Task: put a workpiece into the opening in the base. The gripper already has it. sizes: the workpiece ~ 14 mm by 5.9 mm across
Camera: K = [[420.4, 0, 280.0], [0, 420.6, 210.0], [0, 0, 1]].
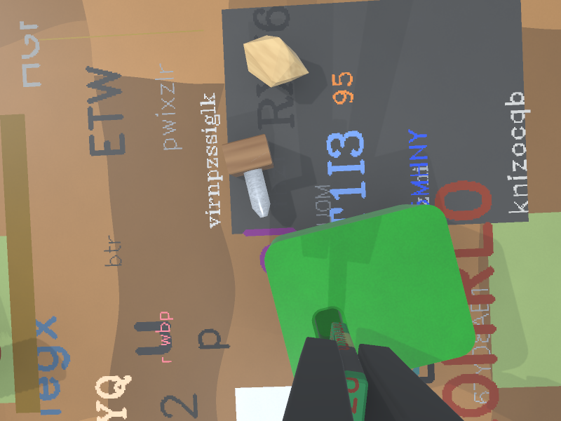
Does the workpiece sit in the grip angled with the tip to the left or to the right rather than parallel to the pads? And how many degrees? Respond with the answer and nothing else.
2.0 degrees right

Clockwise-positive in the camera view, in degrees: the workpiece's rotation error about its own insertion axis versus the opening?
21.0°

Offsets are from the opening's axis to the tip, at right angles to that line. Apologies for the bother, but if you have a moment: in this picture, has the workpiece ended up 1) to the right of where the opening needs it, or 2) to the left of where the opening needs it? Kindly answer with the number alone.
1

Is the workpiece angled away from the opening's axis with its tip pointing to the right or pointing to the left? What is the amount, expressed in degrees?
1.2 degrees right

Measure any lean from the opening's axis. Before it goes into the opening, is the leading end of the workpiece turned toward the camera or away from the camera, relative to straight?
away

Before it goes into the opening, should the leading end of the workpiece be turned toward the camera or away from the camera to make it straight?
toward
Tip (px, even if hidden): [337, 340]
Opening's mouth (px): [332, 333]
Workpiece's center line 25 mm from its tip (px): [342, 361]
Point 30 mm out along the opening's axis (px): [340, 360]
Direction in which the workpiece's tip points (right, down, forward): [0.07, 0.03, 1.00]
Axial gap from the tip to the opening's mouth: 9.7 mm
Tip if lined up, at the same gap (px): [334, 341]
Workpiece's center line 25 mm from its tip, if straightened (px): [345, 365]
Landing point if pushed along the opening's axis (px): [334, 332]
